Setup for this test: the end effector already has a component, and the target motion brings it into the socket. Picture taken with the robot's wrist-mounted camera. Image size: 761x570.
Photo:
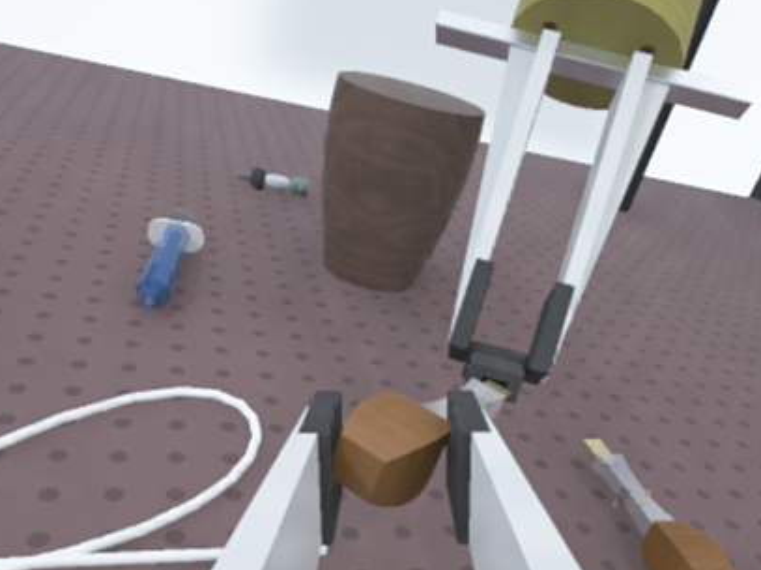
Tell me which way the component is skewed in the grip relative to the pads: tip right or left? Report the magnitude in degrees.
Right, 29 degrees
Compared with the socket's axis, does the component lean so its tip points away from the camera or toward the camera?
Away
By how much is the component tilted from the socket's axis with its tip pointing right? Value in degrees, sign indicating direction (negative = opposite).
19
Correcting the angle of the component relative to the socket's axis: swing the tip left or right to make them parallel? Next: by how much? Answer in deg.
Left, 19 degrees
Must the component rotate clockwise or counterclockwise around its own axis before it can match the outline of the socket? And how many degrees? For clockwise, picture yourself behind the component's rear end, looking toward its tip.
Counterclockwise, 9 degrees
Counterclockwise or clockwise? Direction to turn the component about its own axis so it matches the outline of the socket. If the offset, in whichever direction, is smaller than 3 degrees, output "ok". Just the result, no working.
Counterclockwise
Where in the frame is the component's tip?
(499, 388)
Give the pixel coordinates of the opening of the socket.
(492, 383)
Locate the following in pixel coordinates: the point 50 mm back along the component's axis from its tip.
(426, 429)
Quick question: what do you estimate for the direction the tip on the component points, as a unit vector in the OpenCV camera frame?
[0.49, -0.18, 0.85]
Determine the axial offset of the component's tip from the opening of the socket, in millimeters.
3.7 mm
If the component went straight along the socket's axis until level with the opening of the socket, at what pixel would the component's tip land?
(499, 385)
